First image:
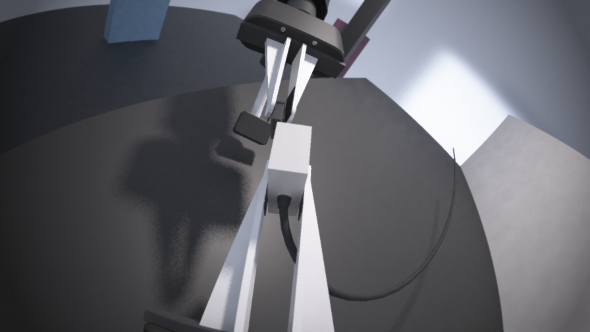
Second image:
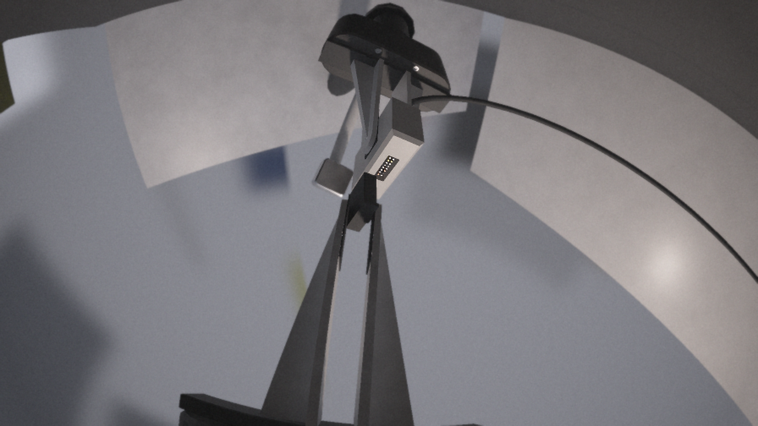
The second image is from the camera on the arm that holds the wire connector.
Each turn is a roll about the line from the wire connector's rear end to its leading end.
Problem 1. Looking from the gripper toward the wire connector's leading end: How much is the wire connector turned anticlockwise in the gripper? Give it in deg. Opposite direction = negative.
-20
